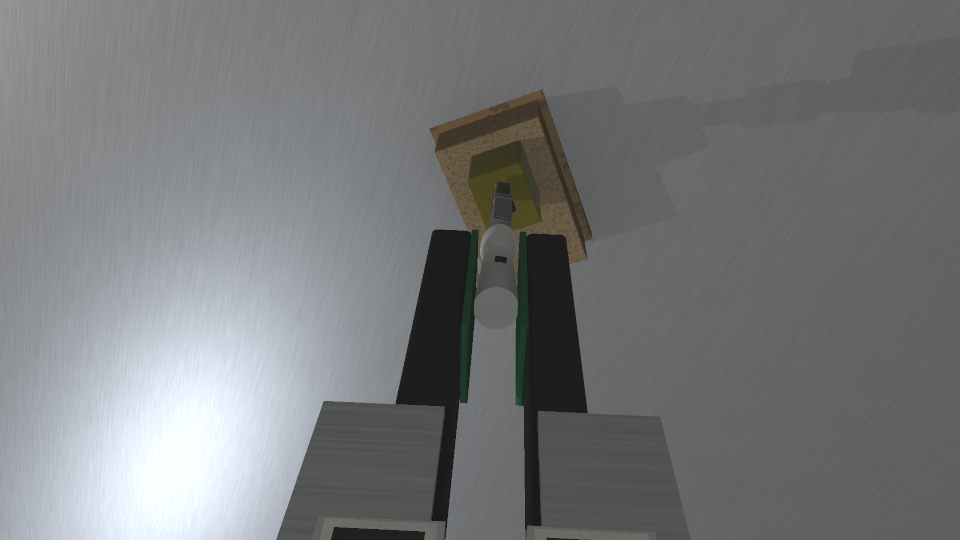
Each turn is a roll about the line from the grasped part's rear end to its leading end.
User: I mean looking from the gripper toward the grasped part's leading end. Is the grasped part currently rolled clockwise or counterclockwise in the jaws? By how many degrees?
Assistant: 7 degrees clockwise

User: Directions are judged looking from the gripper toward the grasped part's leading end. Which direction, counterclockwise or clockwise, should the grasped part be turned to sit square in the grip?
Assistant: Counterclockwise

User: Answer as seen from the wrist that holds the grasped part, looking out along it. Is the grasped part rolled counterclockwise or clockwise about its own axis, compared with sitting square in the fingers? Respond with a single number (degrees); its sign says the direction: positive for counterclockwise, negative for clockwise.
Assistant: -7
